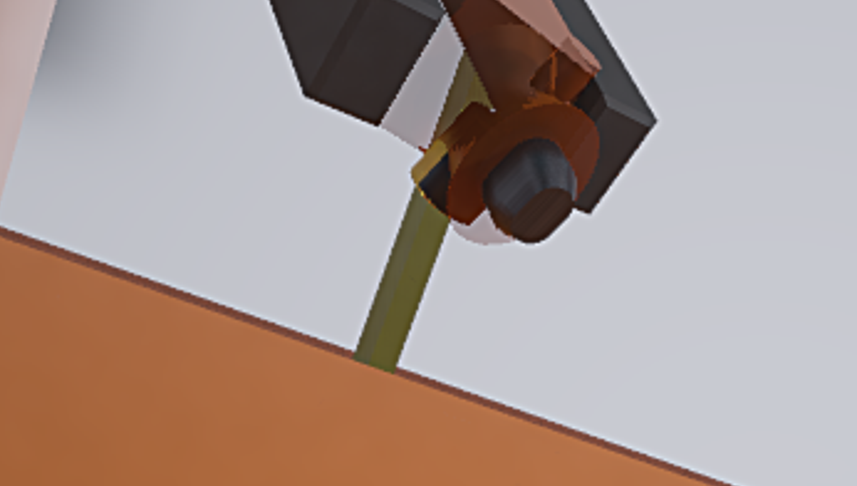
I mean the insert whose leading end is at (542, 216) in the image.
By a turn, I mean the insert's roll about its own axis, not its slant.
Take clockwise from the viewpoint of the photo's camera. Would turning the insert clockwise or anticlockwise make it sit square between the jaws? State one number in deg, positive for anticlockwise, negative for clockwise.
+10.0
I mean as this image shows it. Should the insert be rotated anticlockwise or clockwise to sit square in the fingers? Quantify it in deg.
10.0° anticlockwise
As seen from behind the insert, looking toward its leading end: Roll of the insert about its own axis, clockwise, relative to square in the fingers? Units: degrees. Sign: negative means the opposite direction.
-10.0
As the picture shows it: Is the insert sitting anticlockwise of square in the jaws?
no
